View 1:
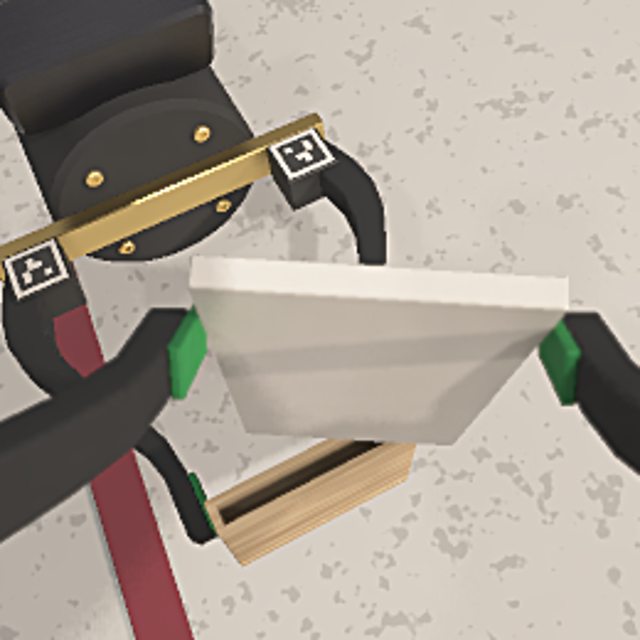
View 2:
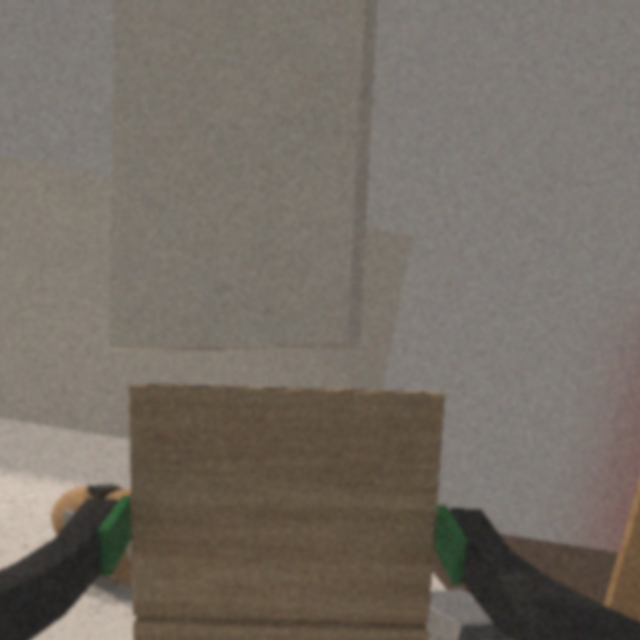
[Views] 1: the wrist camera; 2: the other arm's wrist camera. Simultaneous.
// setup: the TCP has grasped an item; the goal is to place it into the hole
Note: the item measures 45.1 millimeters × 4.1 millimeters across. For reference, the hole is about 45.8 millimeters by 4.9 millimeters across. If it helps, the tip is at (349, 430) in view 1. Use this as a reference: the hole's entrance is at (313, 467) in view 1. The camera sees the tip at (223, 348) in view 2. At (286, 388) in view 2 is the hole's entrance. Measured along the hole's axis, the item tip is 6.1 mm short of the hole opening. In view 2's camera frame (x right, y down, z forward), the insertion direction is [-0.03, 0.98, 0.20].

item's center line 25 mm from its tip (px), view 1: (354, 405)
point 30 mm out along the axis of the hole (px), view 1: (308, 428)
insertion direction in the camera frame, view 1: [0.01, 0.45, 0.89]
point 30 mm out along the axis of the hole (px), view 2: (292, 191)
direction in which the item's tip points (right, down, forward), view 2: [-0.04, 0.99, 0.10]
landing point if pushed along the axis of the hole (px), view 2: (222, 387)
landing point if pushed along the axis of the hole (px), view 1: (349, 438)

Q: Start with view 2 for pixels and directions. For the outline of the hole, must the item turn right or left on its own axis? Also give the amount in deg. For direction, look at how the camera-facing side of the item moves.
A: 31° right

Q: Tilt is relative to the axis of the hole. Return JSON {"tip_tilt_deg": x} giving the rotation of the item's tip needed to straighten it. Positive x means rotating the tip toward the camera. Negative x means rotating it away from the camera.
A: {"tip_tilt_deg": -6}

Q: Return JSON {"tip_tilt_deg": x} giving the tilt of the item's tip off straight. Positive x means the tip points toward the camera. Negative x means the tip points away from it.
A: {"tip_tilt_deg": 6}

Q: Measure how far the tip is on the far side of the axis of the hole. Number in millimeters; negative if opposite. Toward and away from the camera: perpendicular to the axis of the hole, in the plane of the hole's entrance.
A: -1.7

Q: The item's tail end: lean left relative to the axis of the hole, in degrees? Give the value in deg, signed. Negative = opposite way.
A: -1

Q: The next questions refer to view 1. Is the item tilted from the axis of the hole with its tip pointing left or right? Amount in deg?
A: 2° left

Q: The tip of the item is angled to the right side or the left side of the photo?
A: It is angled to the left side.
